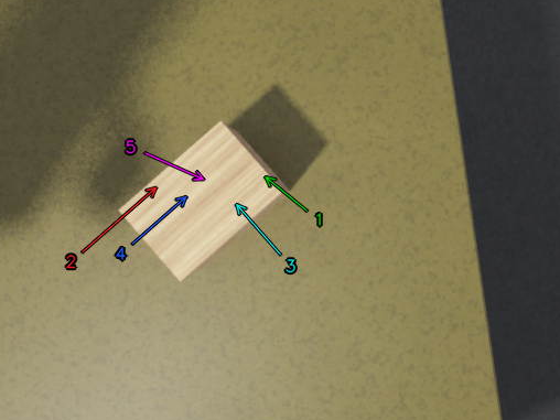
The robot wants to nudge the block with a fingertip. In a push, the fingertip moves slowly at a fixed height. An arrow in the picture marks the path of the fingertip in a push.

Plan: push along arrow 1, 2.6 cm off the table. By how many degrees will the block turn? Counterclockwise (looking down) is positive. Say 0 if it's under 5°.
17
